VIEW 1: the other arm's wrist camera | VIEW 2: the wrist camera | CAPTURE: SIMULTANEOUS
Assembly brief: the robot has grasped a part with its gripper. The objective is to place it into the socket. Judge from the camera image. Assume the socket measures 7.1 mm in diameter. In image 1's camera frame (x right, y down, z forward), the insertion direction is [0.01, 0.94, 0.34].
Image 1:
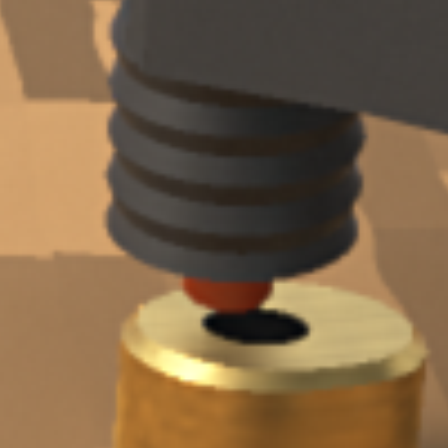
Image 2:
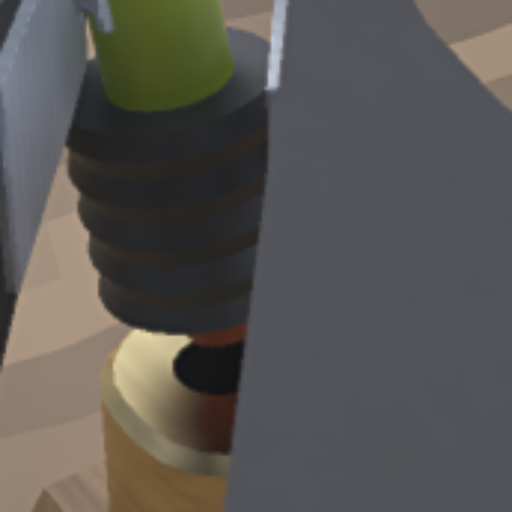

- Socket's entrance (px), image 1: [255, 326]
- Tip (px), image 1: [227, 290]
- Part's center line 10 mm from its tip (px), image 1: [233, 162]
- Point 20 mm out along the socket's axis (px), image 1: [276, 49]
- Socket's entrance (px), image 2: [221, 364]
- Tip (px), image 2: [223, 322]
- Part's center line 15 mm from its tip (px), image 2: [186, 155]
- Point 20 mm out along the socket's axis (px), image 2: [212, 134]
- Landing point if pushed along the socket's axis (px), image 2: [224, 346]
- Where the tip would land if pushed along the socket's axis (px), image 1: [225, 321]
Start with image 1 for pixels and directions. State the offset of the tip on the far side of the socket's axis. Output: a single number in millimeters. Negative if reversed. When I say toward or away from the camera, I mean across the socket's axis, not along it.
0.5
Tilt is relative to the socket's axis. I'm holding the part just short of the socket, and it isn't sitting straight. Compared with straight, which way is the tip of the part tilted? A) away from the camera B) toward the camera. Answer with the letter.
A
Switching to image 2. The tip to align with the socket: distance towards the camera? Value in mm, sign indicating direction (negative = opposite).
2.1
